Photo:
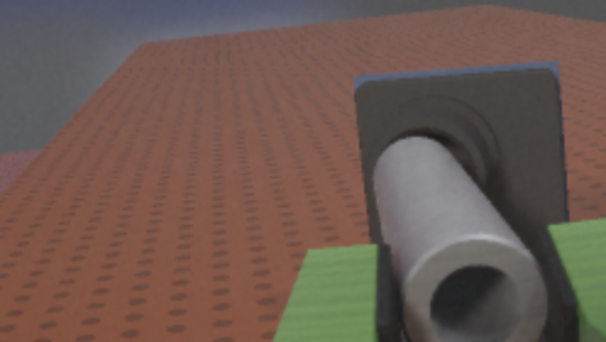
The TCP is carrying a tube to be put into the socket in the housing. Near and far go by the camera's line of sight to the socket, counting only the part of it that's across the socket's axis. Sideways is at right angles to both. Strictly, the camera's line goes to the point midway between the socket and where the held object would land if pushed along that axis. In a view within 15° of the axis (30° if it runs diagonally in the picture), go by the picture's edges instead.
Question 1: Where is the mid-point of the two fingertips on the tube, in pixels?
(467, 285)
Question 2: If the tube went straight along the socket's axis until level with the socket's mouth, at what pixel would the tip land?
(423, 165)
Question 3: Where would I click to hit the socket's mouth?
(426, 177)
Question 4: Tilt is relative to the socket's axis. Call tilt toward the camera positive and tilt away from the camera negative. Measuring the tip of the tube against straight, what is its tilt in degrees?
-10°
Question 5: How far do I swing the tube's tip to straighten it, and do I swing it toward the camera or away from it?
10°, toward the camera
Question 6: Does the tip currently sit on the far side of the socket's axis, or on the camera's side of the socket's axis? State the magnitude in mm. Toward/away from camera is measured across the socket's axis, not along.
2.1 mm to the camera's side
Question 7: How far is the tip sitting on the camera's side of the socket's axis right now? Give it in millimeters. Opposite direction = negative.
2.1
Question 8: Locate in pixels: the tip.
(416, 179)
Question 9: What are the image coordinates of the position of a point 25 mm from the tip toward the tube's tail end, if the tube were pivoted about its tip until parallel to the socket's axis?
(396, 215)
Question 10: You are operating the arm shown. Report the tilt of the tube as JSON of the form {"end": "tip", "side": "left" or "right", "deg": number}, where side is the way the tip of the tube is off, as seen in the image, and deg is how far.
{"end": "tip", "side": "left", "deg": 9}
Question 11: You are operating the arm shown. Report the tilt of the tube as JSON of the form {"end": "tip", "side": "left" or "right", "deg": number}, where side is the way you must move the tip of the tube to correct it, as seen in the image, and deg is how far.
{"end": "tip", "side": "right", "deg": 9}
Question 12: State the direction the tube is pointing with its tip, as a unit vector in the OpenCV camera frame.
[-0.08, 0.00, 1.00]
